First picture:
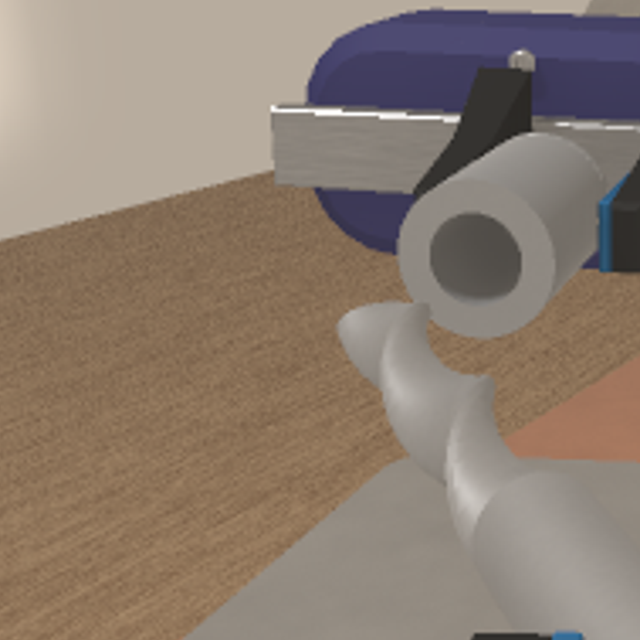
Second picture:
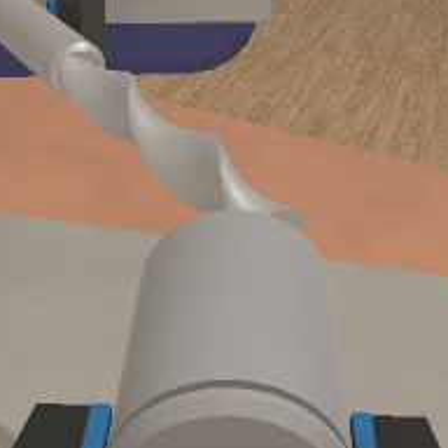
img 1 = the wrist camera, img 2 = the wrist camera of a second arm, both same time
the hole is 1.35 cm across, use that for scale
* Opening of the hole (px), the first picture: (475, 259)
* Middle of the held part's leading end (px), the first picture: (382, 321)
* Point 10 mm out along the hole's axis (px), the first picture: (449, 281)
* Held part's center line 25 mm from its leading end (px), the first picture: (429, 386)
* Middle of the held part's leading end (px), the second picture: (274, 228)
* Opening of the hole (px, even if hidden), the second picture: (235, 294)
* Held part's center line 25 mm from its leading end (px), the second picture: (182, 155)
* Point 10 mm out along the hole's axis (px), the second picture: (236, 250)
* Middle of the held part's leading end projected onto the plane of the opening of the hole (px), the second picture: (277, 313)
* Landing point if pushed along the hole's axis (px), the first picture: (440, 274)
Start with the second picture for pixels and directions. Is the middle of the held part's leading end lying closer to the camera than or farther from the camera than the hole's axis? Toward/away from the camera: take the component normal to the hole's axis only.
Farther
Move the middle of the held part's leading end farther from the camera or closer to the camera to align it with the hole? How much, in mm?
2.7 mm closer
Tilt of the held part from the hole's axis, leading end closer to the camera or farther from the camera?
Farther
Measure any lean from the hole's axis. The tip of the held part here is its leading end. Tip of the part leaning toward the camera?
No
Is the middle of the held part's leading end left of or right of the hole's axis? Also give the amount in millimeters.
5.0 mm right
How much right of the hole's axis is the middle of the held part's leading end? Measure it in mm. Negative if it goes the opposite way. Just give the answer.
+5.0
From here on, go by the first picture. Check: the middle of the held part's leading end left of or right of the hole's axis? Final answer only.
Left
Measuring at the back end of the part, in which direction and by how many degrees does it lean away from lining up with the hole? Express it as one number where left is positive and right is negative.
-35°
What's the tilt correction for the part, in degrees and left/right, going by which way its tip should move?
35° right
